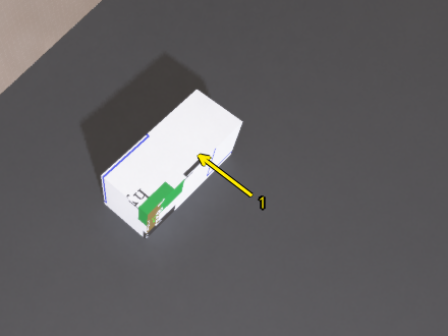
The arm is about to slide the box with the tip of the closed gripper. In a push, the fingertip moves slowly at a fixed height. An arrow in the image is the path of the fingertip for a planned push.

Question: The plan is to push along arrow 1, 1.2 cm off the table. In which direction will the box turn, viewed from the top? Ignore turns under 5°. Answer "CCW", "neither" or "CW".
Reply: CCW

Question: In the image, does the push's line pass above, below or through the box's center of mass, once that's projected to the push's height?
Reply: Above it

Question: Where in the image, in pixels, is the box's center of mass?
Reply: (171, 164)

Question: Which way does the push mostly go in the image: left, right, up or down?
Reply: left
